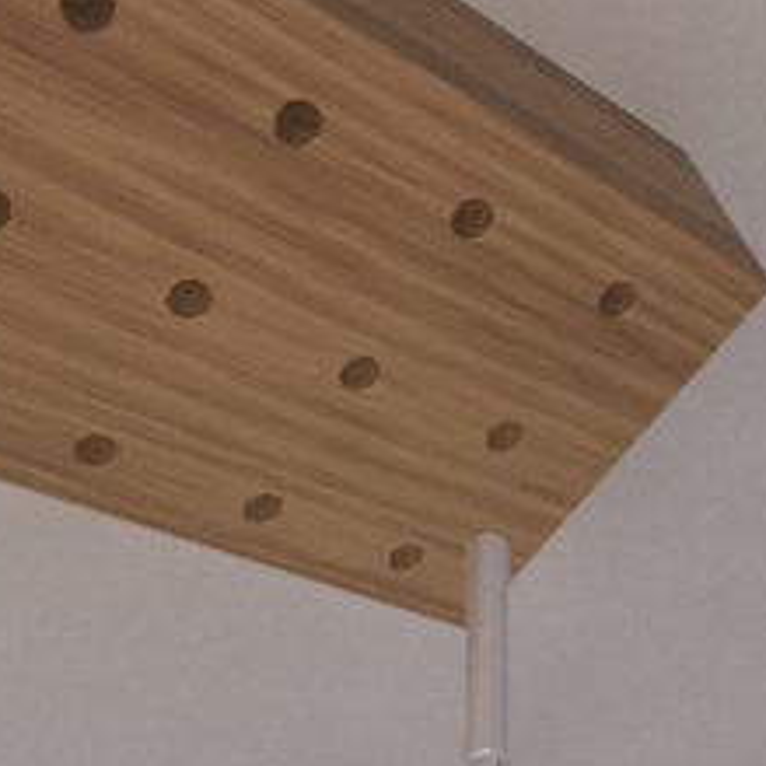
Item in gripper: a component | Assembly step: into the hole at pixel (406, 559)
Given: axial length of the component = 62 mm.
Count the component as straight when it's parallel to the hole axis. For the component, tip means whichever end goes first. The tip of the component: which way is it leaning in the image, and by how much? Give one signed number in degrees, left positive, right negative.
-16°

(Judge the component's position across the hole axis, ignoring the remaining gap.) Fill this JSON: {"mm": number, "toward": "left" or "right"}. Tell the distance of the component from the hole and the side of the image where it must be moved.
{"mm": 9.5, "toward": "left"}

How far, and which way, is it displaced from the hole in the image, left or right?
9.5 mm right

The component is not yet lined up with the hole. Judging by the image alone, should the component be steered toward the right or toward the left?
Toward the left

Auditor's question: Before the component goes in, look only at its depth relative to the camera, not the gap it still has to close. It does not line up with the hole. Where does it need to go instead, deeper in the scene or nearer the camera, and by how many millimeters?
Deeper in the scene, 31.8 mm
